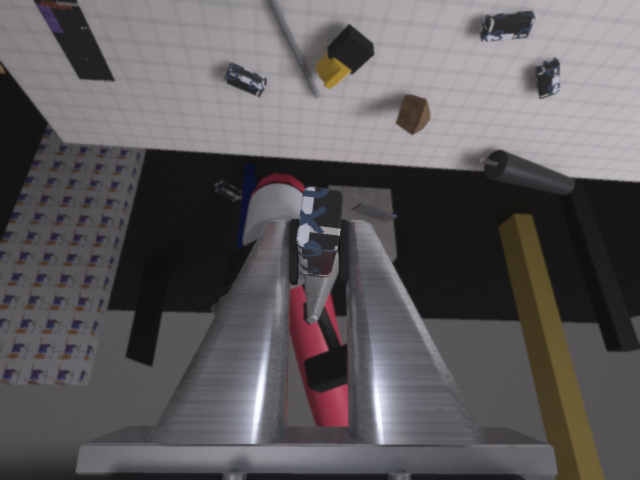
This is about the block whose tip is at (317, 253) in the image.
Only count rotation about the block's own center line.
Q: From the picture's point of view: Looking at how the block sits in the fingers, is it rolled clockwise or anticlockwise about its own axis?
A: Clockwise
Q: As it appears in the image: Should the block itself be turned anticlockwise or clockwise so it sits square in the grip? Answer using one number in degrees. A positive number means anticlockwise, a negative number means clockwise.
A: 6
